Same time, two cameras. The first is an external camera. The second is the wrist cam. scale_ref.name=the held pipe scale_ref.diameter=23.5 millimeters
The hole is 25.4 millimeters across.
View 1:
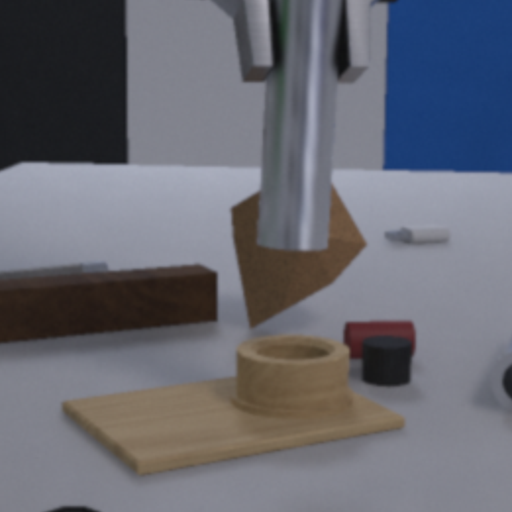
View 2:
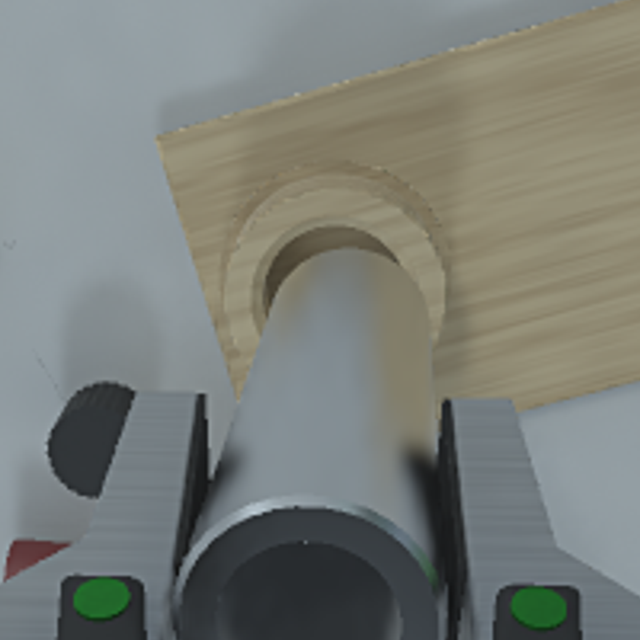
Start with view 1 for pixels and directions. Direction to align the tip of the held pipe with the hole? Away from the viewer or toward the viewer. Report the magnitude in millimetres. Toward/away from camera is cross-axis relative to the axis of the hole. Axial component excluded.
away, 5.5 mm
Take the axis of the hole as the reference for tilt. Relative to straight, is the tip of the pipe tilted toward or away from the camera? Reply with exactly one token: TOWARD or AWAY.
TOWARD
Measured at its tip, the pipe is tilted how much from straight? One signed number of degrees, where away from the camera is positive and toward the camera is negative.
-2.1°
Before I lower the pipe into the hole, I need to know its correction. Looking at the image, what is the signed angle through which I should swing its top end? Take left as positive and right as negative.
2.4°
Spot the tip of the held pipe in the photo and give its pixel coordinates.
(292, 245)
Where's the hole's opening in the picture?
(292, 348)
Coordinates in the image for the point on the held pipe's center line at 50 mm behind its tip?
(301, 94)
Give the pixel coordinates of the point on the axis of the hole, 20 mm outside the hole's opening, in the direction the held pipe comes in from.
(293, 291)
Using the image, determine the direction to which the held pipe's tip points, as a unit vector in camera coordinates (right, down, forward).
[-0.06, 0.99, 0.14]
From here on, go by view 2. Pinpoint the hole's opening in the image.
(335, 301)
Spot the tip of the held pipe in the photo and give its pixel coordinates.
(349, 328)
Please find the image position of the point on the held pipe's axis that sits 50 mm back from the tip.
(331, 457)
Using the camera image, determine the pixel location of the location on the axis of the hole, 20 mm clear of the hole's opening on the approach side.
(335, 331)
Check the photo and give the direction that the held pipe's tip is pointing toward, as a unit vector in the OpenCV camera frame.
[0.07, -0.41, 0.91]
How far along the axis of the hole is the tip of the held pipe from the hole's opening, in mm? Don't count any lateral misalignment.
36.9 mm
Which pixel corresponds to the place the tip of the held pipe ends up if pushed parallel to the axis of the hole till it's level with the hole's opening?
(346, 271)
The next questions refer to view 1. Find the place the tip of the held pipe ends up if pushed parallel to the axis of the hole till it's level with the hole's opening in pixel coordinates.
(290, 352)
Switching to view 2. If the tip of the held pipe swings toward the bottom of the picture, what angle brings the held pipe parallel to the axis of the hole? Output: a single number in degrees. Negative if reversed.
1.5
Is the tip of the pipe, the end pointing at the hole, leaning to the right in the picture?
Yes
